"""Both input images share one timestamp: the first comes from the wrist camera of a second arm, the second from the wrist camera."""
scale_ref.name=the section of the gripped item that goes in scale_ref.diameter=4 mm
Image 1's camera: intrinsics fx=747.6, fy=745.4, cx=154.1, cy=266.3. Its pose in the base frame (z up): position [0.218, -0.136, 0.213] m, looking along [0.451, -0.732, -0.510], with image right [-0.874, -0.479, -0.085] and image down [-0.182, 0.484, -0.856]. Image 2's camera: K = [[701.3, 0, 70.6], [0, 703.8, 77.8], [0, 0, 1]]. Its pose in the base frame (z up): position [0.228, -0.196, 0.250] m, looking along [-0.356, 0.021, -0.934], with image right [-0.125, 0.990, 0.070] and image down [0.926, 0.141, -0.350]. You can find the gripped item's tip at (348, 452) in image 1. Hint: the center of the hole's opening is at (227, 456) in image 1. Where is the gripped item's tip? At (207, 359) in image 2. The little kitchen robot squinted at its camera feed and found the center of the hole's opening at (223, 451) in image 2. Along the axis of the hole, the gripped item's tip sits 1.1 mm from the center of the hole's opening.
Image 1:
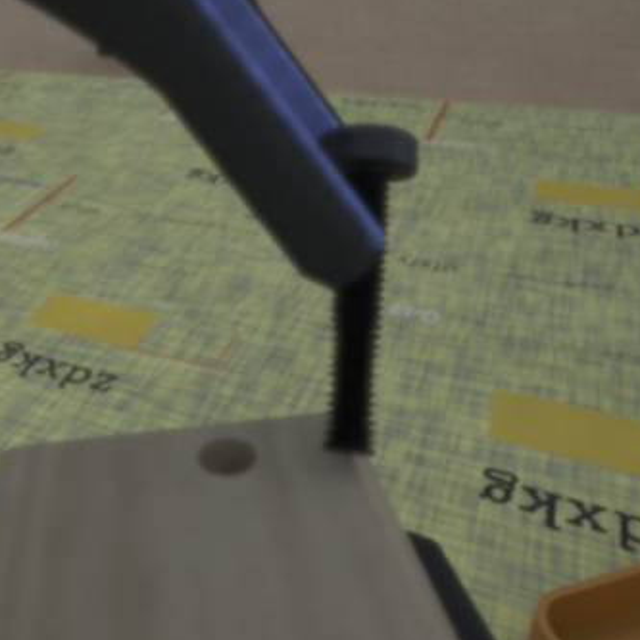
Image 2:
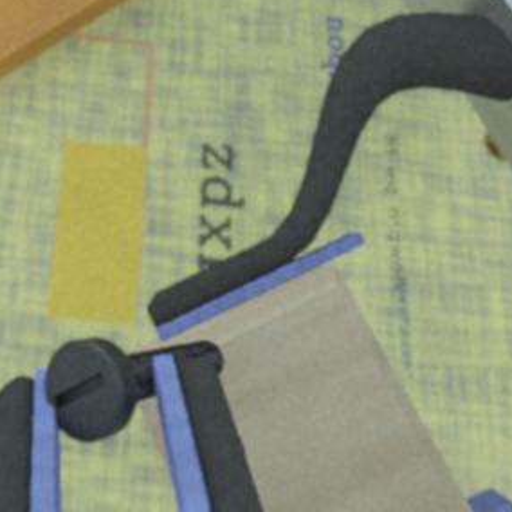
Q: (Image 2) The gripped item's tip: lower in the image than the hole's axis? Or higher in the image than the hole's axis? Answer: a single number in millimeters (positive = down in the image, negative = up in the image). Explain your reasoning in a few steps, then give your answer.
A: Tip at (207, 359), hole at (223, 451)
Gap along the axis ≈ 1.1 mm
Pushed straight in, it lands at (205, 358)
Its miss has a component of 92.7 px up in the image
Scale that way ≈ 10.46 px/mm
Offset = 92.7 / 10.46 = 8.9 mm
So: -8.9
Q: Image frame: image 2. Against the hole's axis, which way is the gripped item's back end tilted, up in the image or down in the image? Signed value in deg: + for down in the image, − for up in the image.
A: 2
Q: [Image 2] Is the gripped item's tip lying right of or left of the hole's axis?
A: left
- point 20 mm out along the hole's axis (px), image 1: (207, 210)
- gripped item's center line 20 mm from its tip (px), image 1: (363, 185)
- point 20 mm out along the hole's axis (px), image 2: (269, 507)
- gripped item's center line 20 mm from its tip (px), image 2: (105, 384)
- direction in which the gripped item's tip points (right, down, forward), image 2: [0.58, 0.21, 0.79]
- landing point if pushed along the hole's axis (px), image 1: (348, 464)
